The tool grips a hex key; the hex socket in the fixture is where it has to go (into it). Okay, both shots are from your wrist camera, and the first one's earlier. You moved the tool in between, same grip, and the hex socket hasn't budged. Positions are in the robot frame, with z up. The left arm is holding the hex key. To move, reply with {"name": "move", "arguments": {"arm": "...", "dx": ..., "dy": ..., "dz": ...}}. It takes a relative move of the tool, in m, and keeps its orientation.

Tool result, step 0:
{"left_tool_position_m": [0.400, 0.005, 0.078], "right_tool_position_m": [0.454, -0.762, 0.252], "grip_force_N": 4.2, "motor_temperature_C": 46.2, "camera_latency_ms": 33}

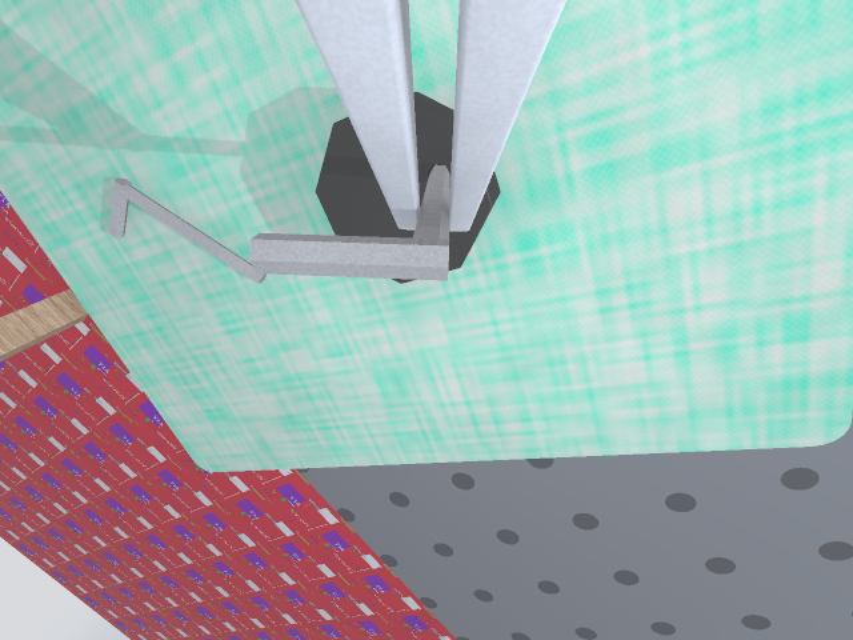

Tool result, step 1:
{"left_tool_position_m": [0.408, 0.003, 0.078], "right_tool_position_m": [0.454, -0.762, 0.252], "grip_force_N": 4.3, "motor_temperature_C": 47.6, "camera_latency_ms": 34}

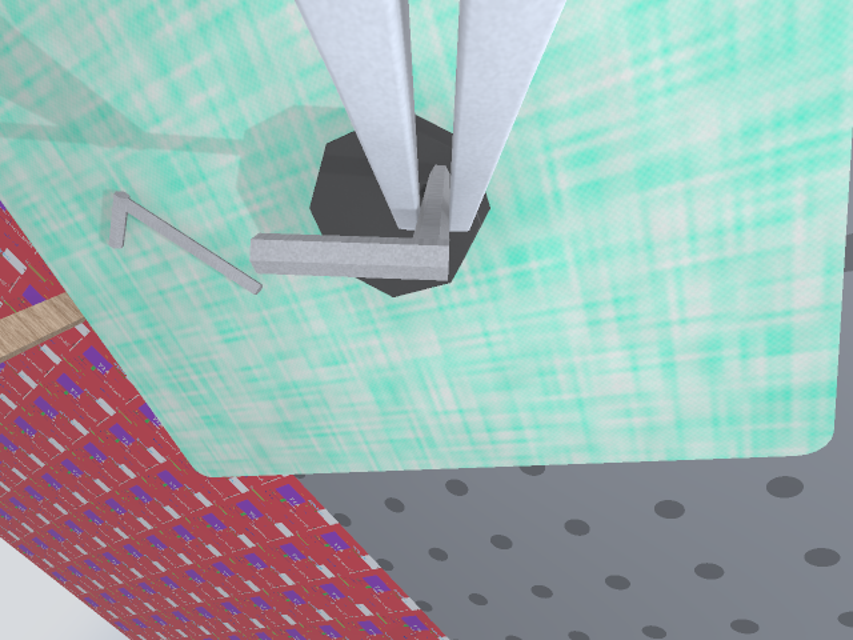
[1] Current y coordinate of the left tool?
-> 0.003

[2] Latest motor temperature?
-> 47.6 C
